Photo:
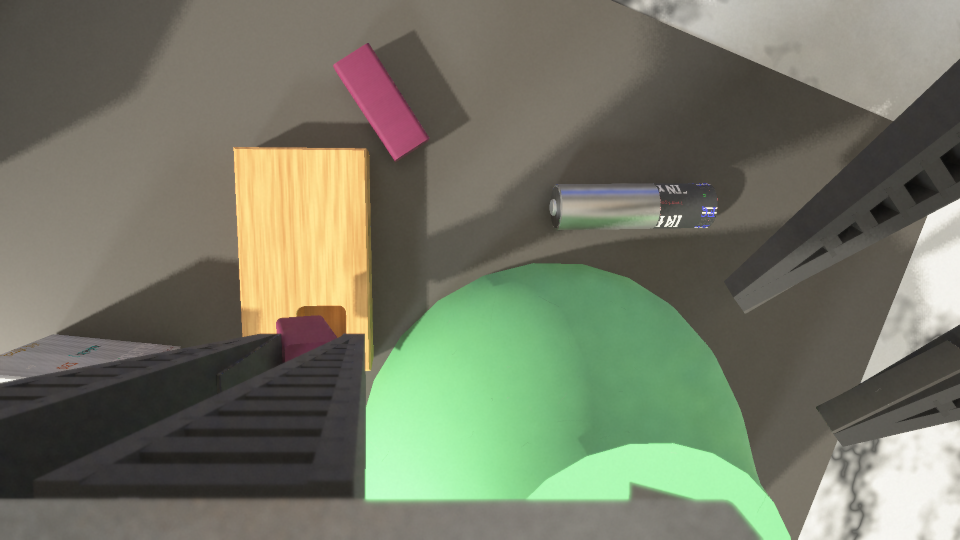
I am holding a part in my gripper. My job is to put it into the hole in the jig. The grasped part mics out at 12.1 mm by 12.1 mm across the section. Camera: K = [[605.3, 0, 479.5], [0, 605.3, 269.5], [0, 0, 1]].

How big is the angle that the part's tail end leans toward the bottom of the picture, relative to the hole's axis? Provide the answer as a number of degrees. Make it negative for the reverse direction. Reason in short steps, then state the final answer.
Tip at (300, 339)
10 mm back along its center line: (304, 347)
If it were straight, that would be at (294, 348)
The difference has a component of 0.0 px toward the bottom of the picture
At about 3.94 px/mm, that's 0.0 / 3.94 = 0.0 mm
Its tail end leans asin(0.0 / 10) = 0° that way
Final answer: 0
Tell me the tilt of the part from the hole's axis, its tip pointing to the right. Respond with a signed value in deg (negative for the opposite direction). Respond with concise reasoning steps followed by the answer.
Tip at (300, 339)
10 mm back along its center line: (304, 347)
If it were straight, that would be at (294, 348)
The difference has a component of 10.3 px to the right
At about 4.14 px/mm, that's 10.3 / 4.14 = 2.5 mm
Its tail end leans asin(2.5 / 10) = 14° that way, so its tip points to the left
Final answer: -14
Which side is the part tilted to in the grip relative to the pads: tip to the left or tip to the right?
Left
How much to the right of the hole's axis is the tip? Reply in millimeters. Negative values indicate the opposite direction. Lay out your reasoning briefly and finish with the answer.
Tip at (300, 339), hole at (322, 329)
Gap along the axis ≈ 14.7 mm
Pushed straight in, it lands at (309, 327)
Its miss has a component of 12.9 px to the left
Scale that way ≈ 3.55 px/mm
Offset = 12.9 / 3.55 = 3.6 mm
Final answer: -3.6
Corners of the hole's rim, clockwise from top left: (296, 306), (345, 305), (347, 351), (298, 353)
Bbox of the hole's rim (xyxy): [296, 305, 347, 353]
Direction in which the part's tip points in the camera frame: [-0.37, -0.11, 0.92]
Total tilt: 14°
